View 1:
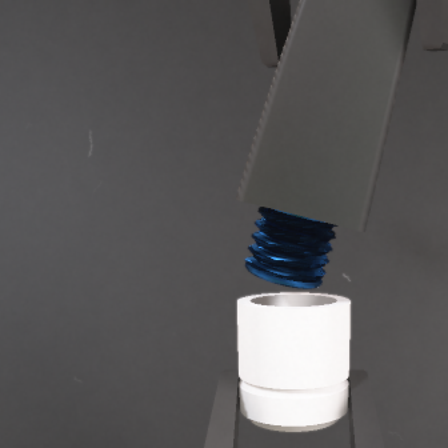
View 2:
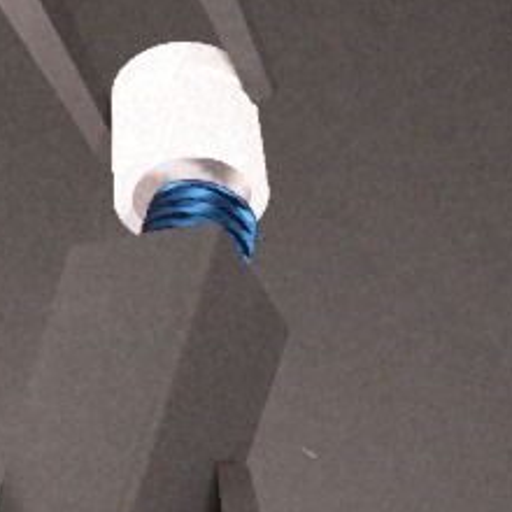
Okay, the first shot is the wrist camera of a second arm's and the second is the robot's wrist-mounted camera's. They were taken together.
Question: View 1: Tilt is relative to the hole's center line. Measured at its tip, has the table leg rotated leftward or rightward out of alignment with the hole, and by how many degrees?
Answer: Leftward, 14°
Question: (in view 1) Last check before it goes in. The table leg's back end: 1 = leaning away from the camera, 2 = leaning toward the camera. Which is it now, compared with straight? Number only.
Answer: 2
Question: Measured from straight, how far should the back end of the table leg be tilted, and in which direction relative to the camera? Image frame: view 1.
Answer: 9°, away from the camera
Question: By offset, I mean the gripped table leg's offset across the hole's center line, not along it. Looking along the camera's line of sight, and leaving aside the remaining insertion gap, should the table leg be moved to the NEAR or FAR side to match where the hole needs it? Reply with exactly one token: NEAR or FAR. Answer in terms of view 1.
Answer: FAR
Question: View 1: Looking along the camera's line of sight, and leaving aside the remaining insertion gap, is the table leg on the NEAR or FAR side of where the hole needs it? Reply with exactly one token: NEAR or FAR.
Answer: NEAR
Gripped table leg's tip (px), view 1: [283, 275]
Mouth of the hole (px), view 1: [293, 300]
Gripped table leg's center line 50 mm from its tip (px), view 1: [351, 24]
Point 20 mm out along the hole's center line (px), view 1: [293, 198]
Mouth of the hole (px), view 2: [191, 198]
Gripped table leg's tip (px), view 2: [204, 215]
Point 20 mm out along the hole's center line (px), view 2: [200, 309]
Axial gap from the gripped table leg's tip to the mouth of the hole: 4.9 mm
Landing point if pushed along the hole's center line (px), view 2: [201, 190]
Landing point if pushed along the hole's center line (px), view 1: [283, 300]
